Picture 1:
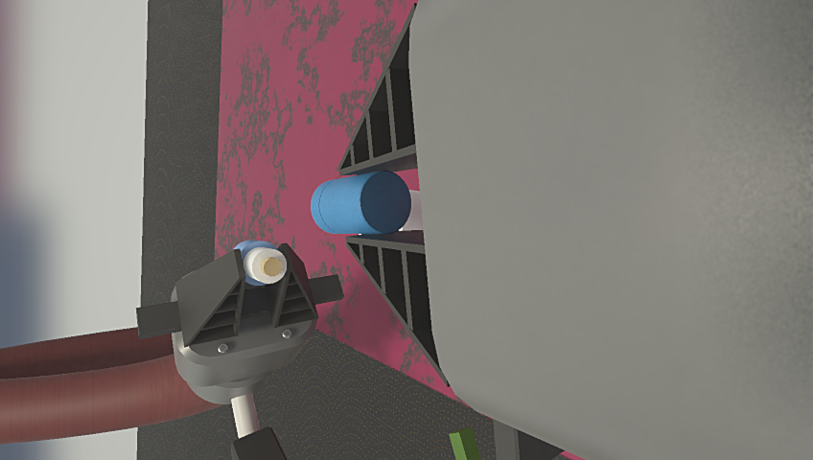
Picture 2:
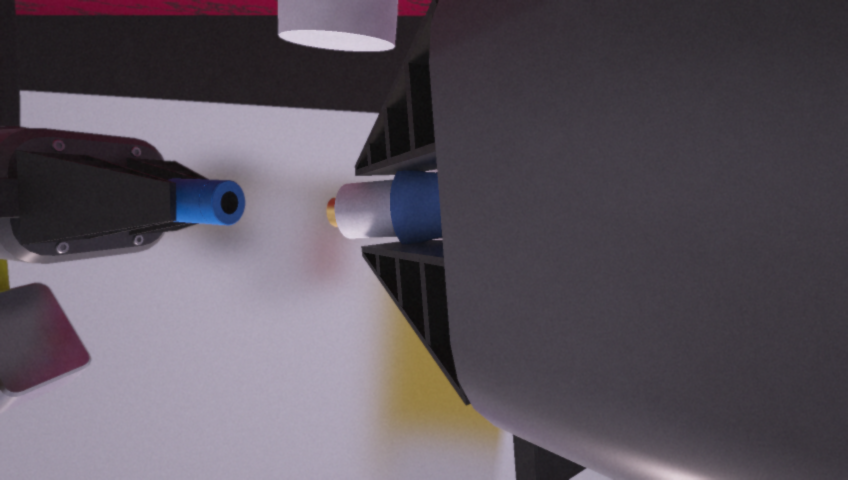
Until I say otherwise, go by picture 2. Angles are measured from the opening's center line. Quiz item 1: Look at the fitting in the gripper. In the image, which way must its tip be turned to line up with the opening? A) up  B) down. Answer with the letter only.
A

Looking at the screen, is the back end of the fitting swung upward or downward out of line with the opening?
upward

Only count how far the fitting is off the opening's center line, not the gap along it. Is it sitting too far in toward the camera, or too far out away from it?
Too far in toward the camera

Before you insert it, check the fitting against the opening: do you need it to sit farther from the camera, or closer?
Farther

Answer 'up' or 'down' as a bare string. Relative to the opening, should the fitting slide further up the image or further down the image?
up

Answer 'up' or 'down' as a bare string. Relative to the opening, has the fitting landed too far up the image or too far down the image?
down

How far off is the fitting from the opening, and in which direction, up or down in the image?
1 mm down
